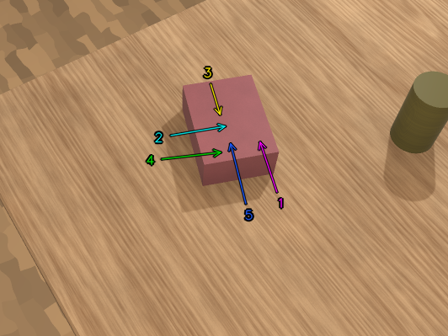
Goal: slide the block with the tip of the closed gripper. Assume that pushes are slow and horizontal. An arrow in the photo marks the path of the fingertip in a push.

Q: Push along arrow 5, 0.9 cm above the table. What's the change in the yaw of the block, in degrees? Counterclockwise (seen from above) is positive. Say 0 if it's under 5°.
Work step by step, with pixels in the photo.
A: The push goes from (245, 203) to (230, 143).
In the photo, it goes mostly up.
The center of mass is at (227, 129). Projected to the push's height, it's at (226, 134).
The push's line passes through the center of mass.
Pushing up, through the center of mass, slides it with almost no turn.
Answer: 0
